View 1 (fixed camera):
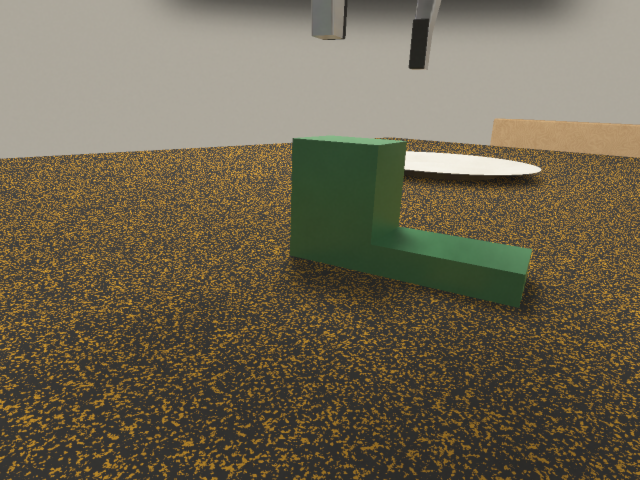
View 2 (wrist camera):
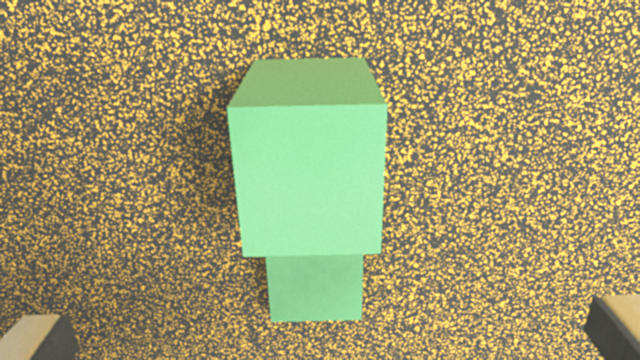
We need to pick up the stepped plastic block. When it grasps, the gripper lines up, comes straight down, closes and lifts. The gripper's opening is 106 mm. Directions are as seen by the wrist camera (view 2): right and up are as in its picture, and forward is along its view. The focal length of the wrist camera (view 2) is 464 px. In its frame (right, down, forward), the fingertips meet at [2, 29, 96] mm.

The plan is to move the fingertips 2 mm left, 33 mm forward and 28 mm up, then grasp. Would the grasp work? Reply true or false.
true

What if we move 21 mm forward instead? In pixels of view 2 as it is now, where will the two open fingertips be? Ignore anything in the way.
[119, 303] and [538, 289]

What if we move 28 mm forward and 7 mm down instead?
[129, 323] and [526, 309]

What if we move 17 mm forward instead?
[112, 307] and [545, 292]

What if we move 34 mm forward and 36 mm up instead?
[139, 164] and [516, 150]
